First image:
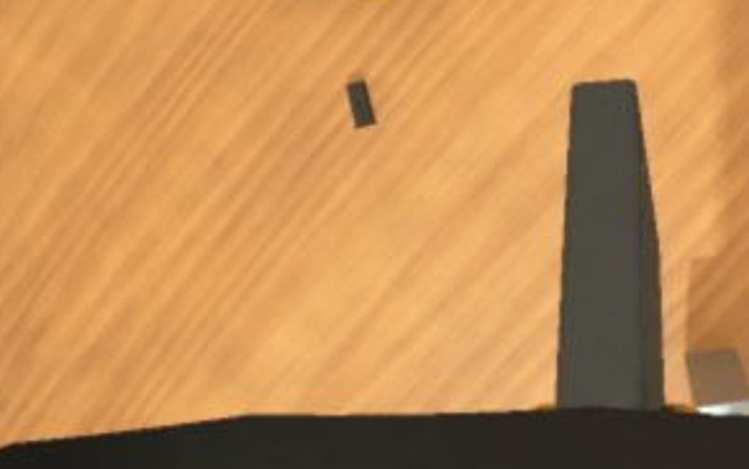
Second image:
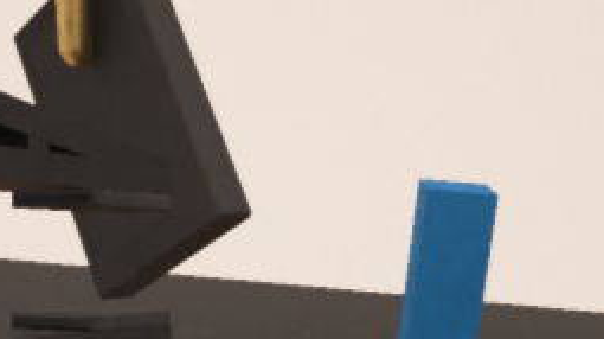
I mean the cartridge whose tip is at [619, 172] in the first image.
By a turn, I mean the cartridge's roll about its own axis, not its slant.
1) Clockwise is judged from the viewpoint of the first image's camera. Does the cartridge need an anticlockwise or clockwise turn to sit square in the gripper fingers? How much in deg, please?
6.9 deg clockwise
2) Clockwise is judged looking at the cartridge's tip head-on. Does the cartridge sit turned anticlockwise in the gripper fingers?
no
